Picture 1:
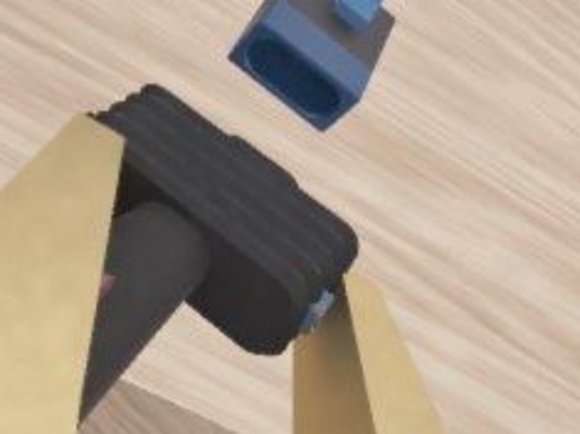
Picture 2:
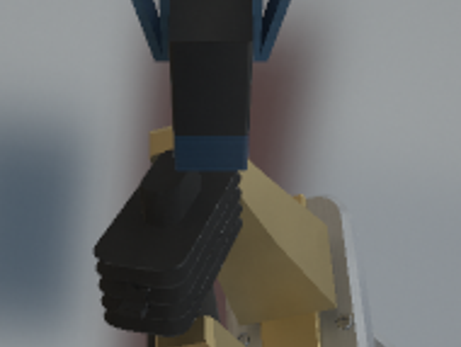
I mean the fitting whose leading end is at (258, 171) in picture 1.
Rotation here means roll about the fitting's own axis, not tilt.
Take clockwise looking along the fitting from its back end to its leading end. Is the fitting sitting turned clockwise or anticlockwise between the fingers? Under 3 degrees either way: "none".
anticlockwise

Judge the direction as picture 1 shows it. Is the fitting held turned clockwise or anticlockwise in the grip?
anticlockwise

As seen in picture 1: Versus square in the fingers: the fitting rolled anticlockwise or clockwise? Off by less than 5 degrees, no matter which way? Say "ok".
anticlockwise

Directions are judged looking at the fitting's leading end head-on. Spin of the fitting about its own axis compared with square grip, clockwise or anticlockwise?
clockwise
